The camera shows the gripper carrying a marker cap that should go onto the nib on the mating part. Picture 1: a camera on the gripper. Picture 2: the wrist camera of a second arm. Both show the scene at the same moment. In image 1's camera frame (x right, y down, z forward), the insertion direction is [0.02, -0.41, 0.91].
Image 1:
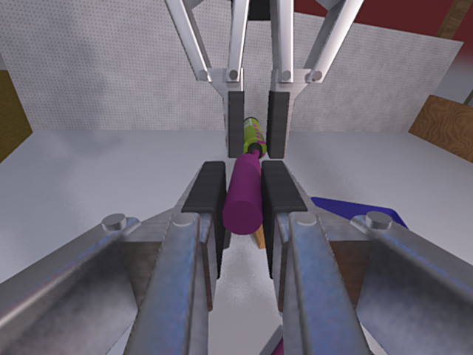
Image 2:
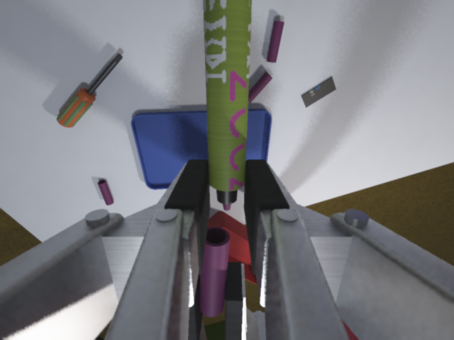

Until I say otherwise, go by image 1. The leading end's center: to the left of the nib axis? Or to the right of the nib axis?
left
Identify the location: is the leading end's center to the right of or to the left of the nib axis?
left
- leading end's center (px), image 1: (247, 165)
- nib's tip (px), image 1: (256, 156)
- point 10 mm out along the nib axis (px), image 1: (257, 162)
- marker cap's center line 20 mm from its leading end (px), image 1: (245, 182)
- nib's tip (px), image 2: (226, 208)
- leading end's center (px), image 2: (215, 235)
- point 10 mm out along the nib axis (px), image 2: (226, 227)
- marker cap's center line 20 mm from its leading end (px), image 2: (213, 267)
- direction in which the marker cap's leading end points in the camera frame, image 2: [0.06, -0.92, -0.38]
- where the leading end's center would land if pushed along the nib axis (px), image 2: (214, 208)
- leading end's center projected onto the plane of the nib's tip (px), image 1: (246, 156)
